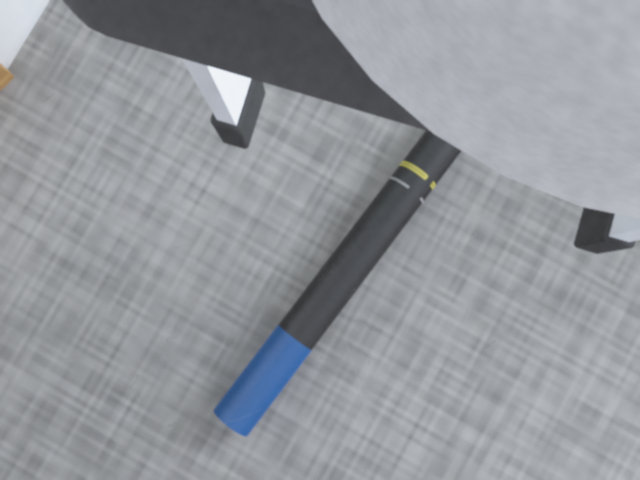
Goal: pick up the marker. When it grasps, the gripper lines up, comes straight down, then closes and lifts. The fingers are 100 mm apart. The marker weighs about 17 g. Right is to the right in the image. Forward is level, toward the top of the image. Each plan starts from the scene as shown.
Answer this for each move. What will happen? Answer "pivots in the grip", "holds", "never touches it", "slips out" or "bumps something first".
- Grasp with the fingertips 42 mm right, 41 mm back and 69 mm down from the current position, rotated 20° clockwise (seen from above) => bumps something first
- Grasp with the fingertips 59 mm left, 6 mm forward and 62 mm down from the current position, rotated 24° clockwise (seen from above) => bumps something first
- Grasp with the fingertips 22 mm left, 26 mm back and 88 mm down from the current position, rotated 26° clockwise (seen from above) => bumps something first
